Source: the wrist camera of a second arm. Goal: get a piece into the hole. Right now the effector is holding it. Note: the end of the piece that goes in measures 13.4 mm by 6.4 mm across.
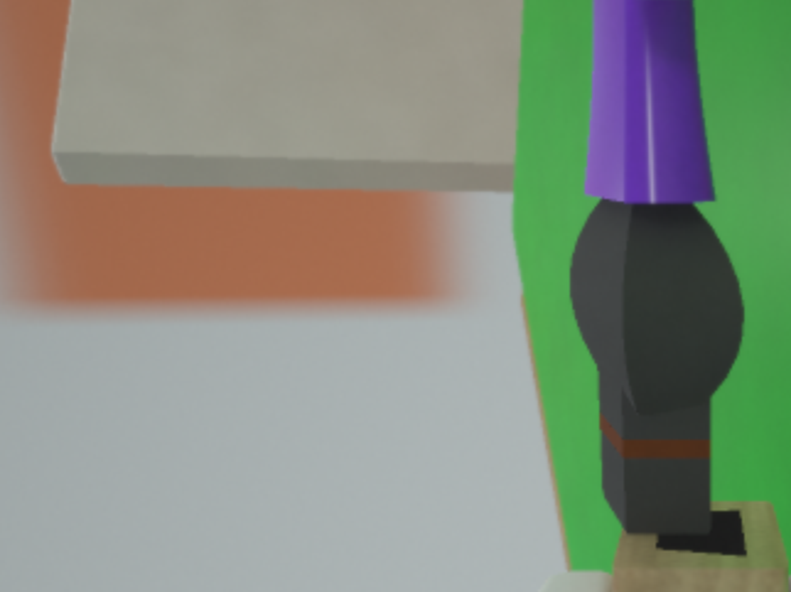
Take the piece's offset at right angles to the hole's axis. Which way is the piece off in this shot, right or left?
It's off to the left.
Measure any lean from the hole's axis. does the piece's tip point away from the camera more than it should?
yes
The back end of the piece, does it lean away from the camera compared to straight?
No
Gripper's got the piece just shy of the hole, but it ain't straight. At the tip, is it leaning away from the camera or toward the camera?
Away
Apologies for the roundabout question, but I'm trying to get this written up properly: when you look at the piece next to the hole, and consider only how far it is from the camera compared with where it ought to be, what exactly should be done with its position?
Move it closer to the camera
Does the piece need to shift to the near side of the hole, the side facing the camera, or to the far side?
near
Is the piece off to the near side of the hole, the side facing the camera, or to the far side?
far
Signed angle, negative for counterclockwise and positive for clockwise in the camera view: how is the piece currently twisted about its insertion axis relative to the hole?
-16°
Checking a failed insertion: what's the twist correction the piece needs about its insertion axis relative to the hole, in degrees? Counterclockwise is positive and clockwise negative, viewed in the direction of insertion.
-16°
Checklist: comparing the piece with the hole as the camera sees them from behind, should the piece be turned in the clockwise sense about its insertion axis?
Yes
